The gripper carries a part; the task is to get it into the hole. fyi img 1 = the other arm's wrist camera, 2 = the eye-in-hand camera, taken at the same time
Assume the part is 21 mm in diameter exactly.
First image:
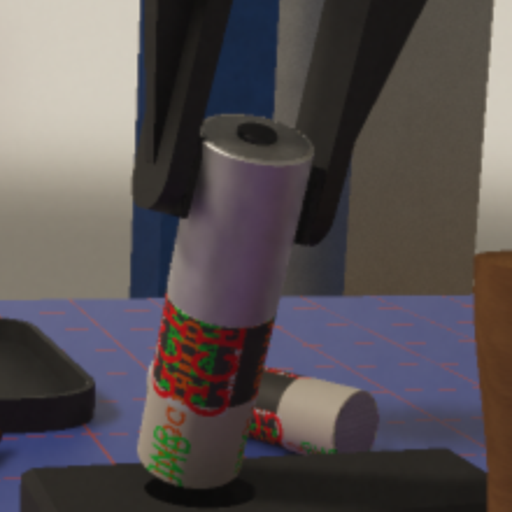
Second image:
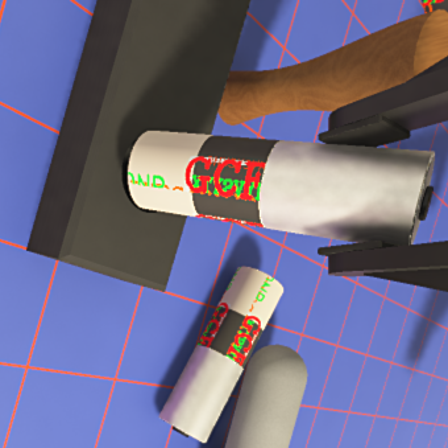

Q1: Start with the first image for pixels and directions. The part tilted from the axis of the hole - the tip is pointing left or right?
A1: left
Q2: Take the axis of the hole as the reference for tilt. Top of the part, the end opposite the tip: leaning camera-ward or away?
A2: Camera-ward
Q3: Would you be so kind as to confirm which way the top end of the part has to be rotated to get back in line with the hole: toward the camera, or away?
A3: Away
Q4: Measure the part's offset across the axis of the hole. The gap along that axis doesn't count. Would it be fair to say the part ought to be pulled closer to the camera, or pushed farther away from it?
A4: pulled
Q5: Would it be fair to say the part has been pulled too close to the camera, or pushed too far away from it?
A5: pushed
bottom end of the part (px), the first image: [189, 456]
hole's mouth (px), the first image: [201, 489]
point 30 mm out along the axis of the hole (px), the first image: [207, 340]
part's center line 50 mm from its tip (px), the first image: [235, 237]
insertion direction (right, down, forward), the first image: [-0.04, 0.99, 0.16]
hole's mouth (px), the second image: [152, 174]
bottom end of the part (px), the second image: [148, 170]
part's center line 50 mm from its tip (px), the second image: [328, 191]
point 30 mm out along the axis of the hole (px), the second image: [226, 173]
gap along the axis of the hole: 5.1 mm
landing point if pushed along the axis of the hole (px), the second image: [137, 170]
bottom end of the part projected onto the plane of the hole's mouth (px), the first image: [188, 481]
